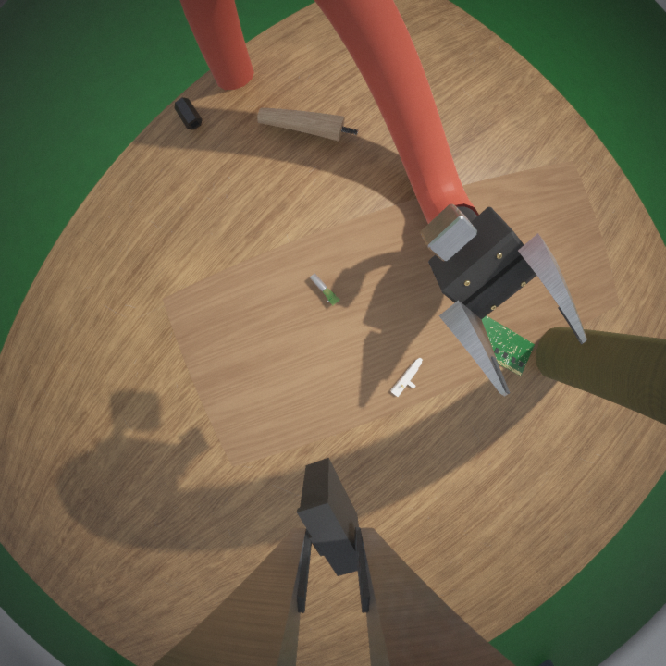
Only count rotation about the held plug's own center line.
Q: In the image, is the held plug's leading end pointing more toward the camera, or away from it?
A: away

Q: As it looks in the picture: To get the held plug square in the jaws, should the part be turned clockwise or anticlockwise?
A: clockwise
